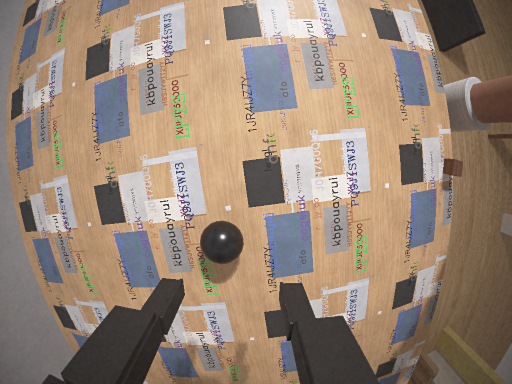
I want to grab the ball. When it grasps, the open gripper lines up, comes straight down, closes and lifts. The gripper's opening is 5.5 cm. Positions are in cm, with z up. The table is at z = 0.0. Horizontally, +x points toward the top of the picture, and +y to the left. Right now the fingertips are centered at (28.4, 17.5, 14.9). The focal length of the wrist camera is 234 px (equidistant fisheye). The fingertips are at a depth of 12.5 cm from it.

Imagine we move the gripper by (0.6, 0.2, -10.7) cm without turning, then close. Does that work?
No.
